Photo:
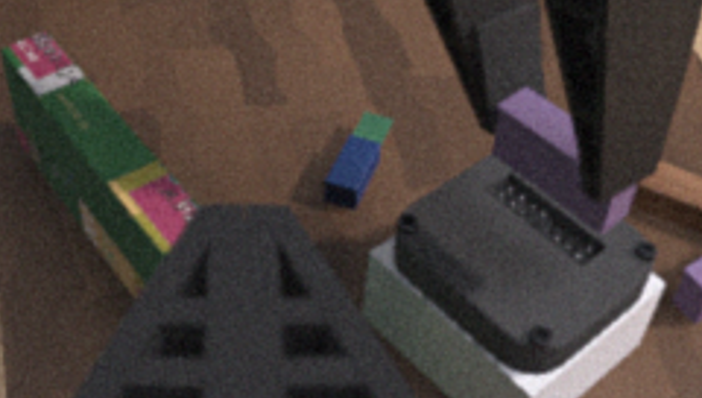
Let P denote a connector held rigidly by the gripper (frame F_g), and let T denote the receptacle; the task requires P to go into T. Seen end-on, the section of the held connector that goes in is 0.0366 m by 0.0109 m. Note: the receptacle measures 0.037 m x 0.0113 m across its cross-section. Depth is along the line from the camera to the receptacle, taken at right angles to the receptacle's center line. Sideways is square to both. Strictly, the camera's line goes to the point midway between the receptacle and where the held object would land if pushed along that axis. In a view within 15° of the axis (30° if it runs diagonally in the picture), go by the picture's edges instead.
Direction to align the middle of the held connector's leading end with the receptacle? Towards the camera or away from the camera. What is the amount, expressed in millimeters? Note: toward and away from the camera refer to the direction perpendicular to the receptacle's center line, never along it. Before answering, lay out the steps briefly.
Bottom at x=558, y=184, receptacle at x=545, y=217
Gap along the axis ≈ 25.0 mm
Pushed straight in, it lands at x=539, y=250
Its miss has a component of 32.8 px towards the camera
Scale that way ≈ 2.64 px/mm
Offset = 32.8 / 2.64 = 12.4 mm
Answer: Away, 12.4 mm

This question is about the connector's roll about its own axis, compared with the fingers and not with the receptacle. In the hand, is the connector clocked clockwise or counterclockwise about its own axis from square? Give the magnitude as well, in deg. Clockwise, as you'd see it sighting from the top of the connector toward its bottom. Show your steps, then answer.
Across its bottom, its midline runs from x=504, y=146 to x=613, y=225
Square in the fingers, that would run from x=517, y=140 to x=601, y=232
So it's rolled about 14° counterclockwise
Answer: Counterclockwise, 14°

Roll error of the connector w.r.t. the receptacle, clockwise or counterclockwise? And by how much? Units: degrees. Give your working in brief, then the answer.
Across its bottom, its midline runs from x=504, y=146 to x=613, y=225
Matched to the receptacle, that would run from x=505, y=145 to x=613, y=226
So it's rolled about 1° counterclockwise
Answer: Counterclockwise, 1°

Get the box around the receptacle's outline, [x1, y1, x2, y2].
[484, 171, 607, 267]

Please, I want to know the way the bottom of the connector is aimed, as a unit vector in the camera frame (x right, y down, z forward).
[0.02, 0.70, 0.71]

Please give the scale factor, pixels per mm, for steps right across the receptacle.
3.6

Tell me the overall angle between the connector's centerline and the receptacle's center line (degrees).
0°
